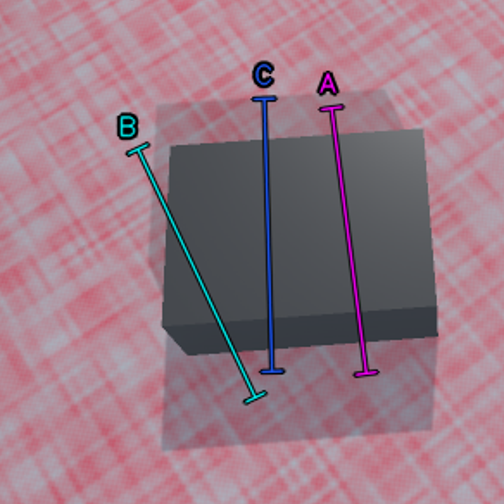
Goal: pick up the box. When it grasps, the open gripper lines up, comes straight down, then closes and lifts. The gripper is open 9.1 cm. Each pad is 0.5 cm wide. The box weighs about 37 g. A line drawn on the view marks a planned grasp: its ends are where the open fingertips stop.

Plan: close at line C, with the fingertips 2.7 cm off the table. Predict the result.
It's held firmly, and lifts cleanly.
